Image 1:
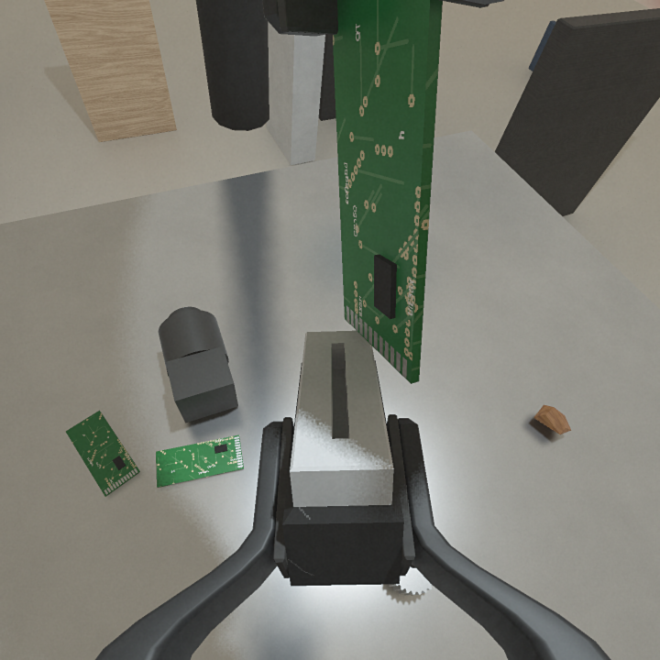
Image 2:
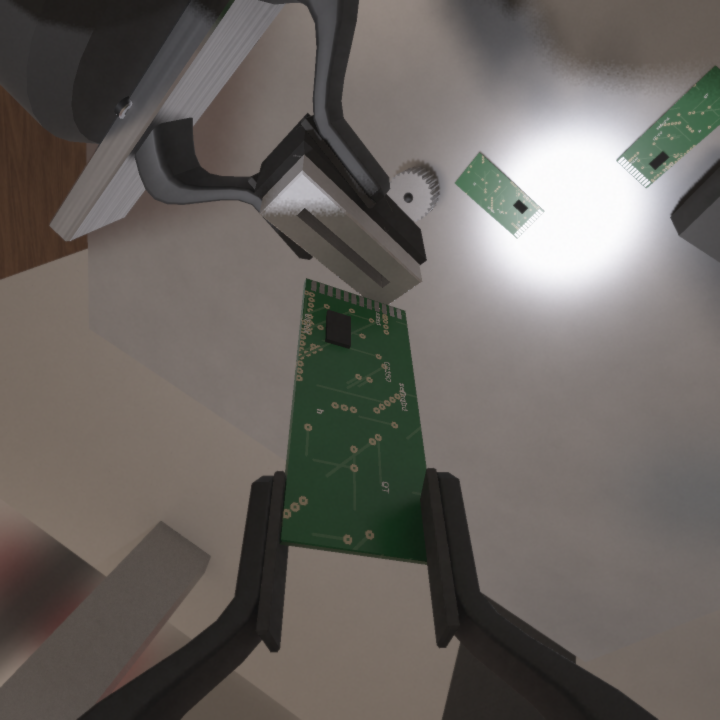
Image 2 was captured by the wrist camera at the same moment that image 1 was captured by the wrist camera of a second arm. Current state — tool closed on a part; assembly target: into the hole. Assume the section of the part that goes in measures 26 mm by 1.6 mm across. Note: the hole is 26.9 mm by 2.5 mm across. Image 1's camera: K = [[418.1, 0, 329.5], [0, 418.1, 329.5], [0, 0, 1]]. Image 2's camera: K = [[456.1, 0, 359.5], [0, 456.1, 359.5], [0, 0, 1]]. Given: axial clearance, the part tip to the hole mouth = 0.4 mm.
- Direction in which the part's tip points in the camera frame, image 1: [0.05, 0.87, 0.49]
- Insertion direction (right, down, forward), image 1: [0.03, 0.88, 0.47]
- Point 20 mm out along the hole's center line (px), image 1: [335, 269]

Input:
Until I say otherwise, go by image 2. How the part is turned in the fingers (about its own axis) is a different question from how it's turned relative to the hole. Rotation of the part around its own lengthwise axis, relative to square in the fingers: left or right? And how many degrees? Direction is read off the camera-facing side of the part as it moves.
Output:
Right, 24°
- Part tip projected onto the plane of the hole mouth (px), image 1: [376, 348]
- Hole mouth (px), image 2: [346, 251]

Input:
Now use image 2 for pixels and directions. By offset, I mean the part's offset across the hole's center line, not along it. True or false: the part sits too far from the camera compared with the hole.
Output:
True

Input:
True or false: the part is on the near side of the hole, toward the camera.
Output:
False
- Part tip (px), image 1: [376, 347]

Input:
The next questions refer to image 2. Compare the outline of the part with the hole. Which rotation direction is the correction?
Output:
Clockwise

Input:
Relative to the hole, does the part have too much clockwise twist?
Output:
No.

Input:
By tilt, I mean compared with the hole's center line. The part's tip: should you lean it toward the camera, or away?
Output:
toward
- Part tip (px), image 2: [356, 296]

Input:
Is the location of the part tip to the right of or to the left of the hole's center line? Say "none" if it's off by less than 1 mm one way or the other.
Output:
Right

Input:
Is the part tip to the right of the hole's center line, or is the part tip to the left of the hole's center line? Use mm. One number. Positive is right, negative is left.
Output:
2
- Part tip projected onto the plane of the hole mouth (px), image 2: [356, 295]
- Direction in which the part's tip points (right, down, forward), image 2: [-0.02, -0.73, 0.68]
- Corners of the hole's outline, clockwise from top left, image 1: [331, 343], [344, 342], [349, 438], [331, 438]
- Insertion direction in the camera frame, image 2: [-0.02, -0.75, 0.66]
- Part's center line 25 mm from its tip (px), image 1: [377, 214]
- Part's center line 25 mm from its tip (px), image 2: [358, 374]
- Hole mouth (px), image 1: [339, 382]

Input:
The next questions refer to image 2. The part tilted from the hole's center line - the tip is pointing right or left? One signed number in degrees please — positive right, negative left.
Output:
0
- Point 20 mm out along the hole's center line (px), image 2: [347, 313]
